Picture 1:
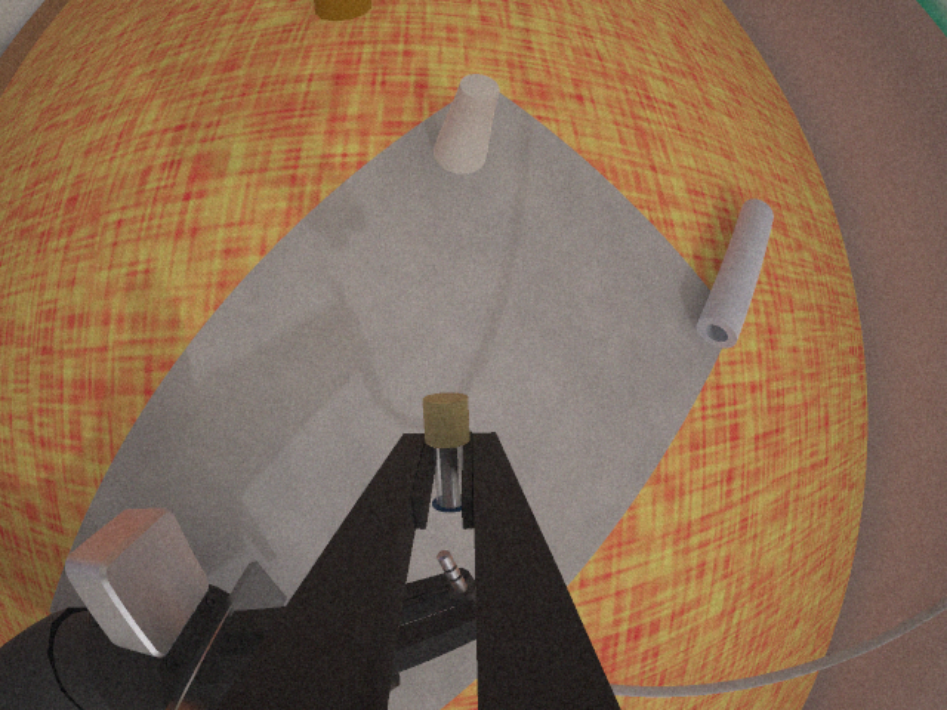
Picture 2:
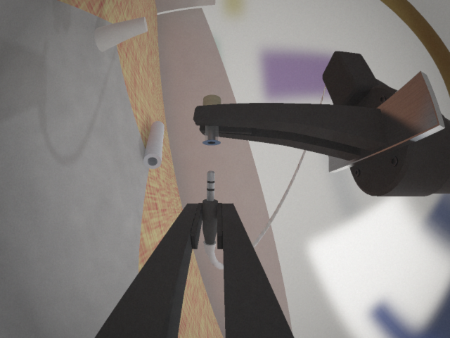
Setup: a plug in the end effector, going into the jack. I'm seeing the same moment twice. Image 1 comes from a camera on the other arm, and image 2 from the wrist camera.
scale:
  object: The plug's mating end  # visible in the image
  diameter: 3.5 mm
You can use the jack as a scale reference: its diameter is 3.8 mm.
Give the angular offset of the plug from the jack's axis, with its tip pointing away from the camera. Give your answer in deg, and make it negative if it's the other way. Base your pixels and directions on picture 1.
-3.3
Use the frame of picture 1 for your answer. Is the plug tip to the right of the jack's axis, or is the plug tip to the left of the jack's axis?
left
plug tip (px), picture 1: (442, 553)
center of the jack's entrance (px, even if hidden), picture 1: (451, 502)
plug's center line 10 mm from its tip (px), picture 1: (456, 580)
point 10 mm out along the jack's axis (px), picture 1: (454, 538)
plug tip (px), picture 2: (211, 171)
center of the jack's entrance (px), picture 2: (211, 142)
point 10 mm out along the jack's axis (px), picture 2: (211, 163)
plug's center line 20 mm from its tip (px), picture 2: (210, 213)
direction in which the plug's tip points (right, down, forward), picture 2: [0.04, -0.99, -0.13]
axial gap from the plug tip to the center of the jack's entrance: 14 mm
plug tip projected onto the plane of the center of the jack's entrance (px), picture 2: (211, 140)
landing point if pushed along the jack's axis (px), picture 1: (438, 503)
